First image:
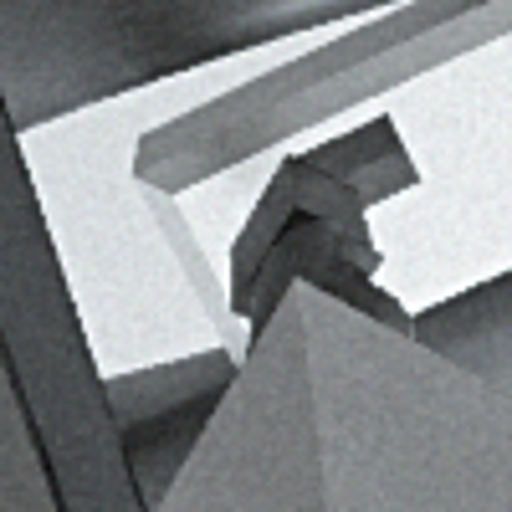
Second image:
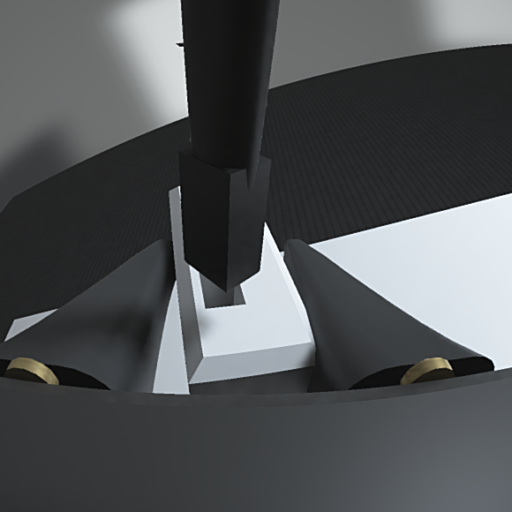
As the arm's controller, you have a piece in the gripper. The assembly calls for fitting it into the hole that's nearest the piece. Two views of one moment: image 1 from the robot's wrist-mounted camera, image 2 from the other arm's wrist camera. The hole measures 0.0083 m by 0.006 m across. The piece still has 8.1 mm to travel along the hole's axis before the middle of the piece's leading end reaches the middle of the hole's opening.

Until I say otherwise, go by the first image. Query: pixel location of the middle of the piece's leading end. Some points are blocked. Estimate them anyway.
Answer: (293, 218)
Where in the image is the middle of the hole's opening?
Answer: (355, 171)
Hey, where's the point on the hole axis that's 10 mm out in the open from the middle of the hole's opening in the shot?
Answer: (364, 204)
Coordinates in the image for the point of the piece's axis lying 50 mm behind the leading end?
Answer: (332, 489)
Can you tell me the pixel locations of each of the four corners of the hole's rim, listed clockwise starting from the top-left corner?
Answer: (285, 160), (388, 110), (424, 181), (322, 230)
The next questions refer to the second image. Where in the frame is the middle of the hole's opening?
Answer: (221, 287)
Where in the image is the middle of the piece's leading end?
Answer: (221, 267)
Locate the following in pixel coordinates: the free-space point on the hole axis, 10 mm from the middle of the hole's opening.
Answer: (222, 233)
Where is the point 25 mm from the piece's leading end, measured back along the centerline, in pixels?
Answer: (225, 62)
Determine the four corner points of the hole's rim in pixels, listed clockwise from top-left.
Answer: (198, 271), (235, 268), (246, 304), (205, 308)
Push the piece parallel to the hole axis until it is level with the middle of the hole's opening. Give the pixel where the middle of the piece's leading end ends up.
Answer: (220, 310)
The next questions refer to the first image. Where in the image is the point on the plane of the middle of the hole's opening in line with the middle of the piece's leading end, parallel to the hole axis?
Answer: (289, 190)
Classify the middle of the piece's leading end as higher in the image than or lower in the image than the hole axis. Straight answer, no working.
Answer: lower
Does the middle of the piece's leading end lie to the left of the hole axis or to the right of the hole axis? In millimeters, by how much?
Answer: left, 4.8 mm
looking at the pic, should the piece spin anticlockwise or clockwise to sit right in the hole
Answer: clockwise
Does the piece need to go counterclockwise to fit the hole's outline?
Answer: No
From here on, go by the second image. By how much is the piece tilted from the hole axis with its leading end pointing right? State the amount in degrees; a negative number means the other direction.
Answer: 0
